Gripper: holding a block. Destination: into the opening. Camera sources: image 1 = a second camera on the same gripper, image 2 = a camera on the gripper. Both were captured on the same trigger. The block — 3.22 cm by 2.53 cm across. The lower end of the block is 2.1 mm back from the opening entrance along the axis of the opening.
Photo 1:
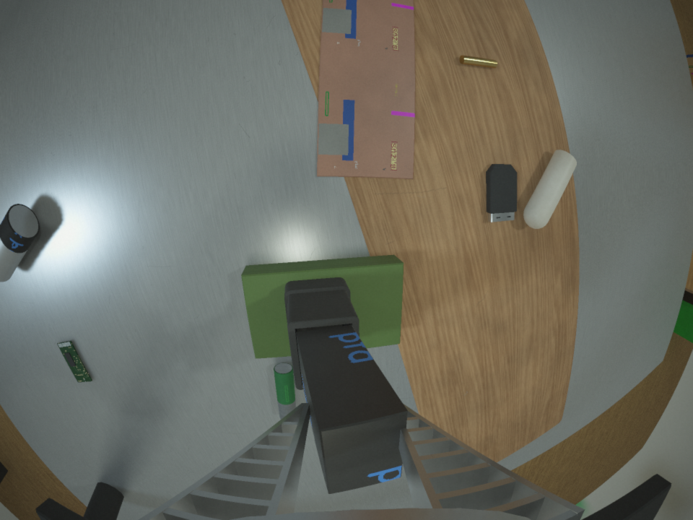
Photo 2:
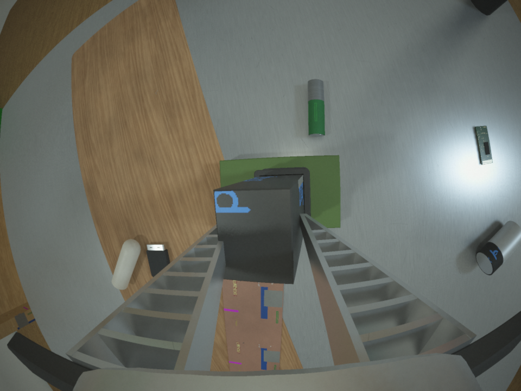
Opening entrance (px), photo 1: (325, 356)
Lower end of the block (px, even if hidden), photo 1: (326, 358)
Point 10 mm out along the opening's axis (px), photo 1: (328, 368)
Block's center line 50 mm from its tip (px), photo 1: (354, 430)
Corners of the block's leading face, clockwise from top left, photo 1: (297, 332), (350, 325), (352, 381), (304, 388)
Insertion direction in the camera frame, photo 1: [-0.18, -0.29, 0.94]
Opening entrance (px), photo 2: (282, 202)
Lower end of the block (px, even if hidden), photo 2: (282, 203)
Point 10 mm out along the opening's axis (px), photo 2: (281, 204)
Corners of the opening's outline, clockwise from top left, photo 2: (259, 175), (303, 173), (304, 229), (261, 230)
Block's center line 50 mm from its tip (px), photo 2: (262, 227)
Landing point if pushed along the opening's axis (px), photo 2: (282, 202)
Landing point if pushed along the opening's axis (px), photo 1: (325, 356)
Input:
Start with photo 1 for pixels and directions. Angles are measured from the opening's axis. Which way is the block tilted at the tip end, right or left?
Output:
Left
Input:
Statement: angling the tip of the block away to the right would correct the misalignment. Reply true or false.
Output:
true
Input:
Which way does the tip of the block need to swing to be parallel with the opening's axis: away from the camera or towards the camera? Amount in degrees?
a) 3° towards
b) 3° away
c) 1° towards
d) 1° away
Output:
a
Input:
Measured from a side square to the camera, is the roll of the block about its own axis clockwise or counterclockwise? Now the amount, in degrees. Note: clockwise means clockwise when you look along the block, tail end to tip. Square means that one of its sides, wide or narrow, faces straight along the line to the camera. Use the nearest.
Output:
Clockwise, 13°
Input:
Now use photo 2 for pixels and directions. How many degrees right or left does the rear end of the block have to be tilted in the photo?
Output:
4° right.
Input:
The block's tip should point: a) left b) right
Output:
a
